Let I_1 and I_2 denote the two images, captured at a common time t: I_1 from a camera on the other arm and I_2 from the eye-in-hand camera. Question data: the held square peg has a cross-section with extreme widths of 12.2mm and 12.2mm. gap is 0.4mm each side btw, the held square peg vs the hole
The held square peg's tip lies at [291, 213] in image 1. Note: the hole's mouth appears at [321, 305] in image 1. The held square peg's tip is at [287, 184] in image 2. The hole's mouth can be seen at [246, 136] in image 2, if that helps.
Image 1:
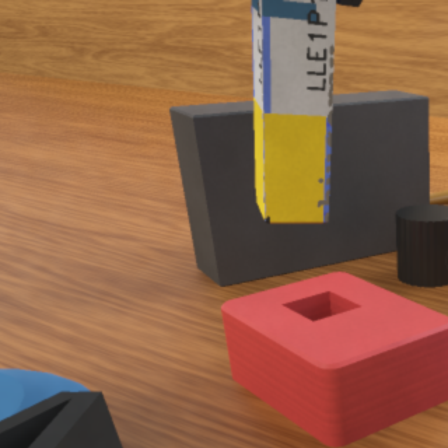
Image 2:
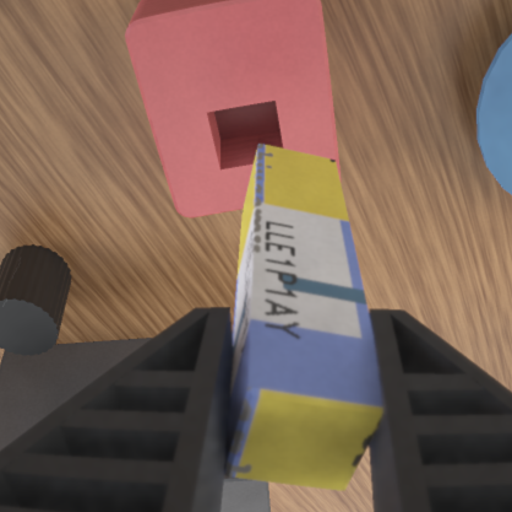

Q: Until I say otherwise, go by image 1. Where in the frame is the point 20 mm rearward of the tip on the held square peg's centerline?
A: [292, 108]
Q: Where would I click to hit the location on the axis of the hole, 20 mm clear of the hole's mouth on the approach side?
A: [313, 216]
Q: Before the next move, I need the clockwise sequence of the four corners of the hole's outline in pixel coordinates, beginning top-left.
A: [281, 304], [329, 290], [362, 306], [313, 321]
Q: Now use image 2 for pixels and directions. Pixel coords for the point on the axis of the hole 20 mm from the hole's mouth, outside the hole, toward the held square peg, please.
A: [250, 193]
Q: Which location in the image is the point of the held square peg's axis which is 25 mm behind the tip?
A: [292, 271]
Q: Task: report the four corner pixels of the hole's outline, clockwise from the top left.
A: [206, 112], [275, 100], [285, 158], [220, 169]
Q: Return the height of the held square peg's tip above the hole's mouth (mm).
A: 22
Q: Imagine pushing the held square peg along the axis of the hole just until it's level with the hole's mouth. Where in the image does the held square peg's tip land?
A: [278, 122]
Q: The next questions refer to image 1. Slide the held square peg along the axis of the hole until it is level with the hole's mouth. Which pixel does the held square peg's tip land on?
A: [302, 315]
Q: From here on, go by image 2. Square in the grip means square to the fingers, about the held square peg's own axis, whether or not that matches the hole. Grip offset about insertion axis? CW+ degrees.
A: +14°
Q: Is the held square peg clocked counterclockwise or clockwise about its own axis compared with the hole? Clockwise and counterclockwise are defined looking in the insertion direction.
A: Clockwise
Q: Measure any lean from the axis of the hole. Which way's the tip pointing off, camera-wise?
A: Away from the camera.
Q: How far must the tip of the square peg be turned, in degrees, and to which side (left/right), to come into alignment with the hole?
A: 3 degrees, left
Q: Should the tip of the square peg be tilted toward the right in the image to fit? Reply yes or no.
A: no
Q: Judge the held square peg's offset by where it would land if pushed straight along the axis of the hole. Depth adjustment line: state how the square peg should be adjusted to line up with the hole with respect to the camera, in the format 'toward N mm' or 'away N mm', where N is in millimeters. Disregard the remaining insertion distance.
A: away 2 mm
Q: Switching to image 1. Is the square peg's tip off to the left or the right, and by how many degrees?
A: The left, 6°
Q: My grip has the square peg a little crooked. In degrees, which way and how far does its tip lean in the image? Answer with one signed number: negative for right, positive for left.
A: 6°
